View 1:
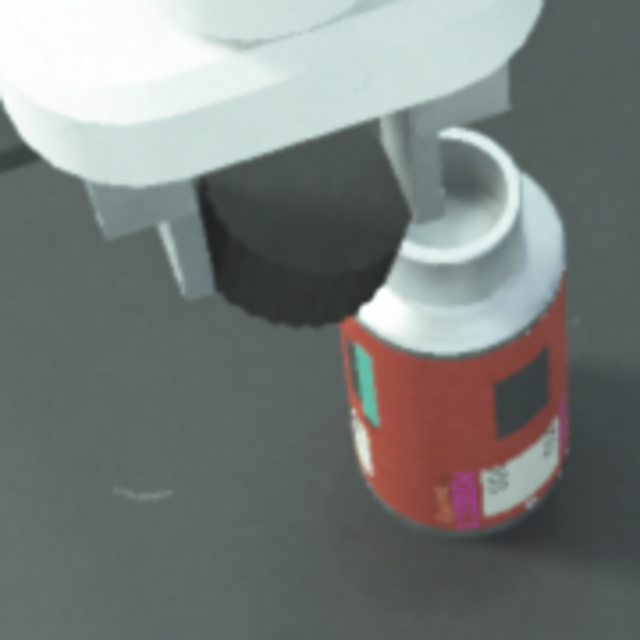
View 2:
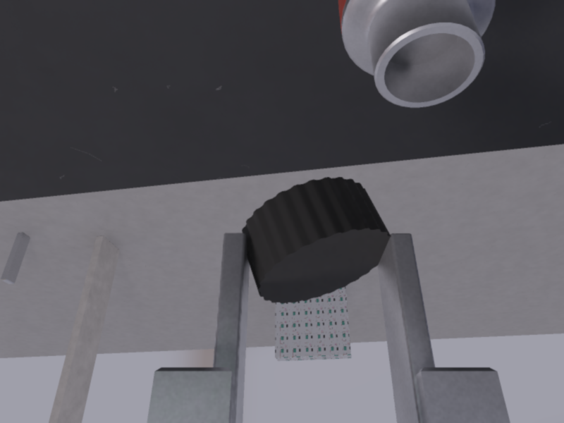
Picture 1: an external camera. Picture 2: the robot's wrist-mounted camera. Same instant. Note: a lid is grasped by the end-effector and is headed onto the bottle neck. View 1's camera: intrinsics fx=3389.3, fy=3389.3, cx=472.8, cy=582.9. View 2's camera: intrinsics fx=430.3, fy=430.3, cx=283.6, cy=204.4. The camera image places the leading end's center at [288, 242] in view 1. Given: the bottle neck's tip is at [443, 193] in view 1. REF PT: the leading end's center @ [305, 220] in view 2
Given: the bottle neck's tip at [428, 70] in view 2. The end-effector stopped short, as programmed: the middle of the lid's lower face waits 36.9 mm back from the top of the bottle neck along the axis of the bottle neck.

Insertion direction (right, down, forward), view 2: [0.00, -0.85, 0.53]

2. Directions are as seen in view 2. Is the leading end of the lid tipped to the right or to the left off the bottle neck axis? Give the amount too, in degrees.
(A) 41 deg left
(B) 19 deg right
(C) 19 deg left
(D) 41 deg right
C
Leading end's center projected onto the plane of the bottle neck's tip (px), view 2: [302, 121]
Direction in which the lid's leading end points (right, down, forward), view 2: [-0.32, -0.79, 0.52]

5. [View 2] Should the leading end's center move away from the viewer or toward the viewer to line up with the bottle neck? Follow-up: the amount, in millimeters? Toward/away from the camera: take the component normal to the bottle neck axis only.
Toward, 11.4 mm

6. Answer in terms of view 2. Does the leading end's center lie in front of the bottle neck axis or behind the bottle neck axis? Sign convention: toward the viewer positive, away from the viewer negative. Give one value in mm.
-11.4
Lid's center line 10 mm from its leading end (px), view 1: [301, 207]
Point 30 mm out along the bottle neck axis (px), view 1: [437, 108]
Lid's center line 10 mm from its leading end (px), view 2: [318, 250]
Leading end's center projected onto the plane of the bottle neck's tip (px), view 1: [304, 341]
